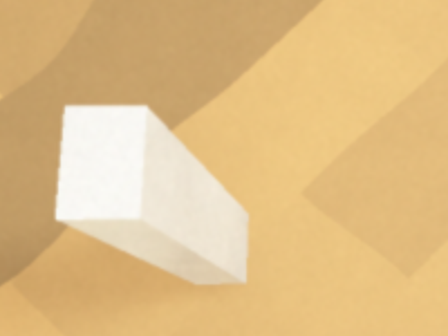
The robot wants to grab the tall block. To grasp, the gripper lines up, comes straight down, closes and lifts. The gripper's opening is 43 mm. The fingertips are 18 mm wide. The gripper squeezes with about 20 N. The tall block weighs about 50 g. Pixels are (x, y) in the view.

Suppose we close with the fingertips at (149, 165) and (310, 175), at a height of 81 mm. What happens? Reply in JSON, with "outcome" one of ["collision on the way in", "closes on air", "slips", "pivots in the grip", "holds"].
{"outcome": "collision on the way in"}
